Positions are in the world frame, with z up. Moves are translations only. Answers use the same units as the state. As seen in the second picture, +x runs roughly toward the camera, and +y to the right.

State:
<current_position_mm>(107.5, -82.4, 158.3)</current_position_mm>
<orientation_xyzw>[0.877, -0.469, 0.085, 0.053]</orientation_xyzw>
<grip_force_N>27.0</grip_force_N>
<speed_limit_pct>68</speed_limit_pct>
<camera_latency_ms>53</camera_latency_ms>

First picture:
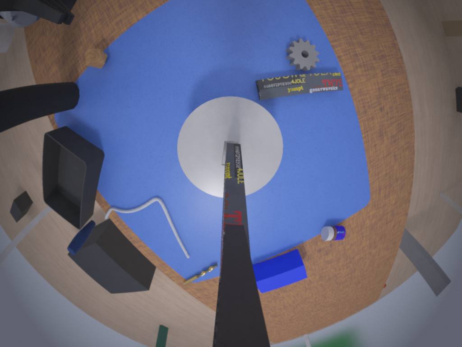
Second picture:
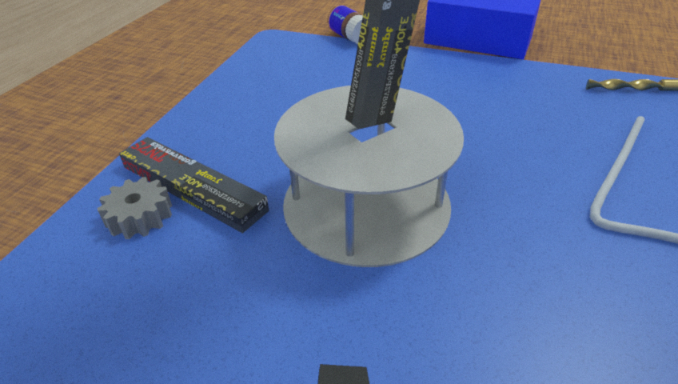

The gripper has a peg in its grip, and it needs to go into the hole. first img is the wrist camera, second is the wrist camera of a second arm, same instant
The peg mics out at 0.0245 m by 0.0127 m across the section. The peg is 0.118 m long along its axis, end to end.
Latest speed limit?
68%
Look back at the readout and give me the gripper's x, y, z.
(107.5, -82.4, 158.3)
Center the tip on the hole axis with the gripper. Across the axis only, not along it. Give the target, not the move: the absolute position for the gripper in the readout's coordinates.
(108.8, -80.2, 158.3)
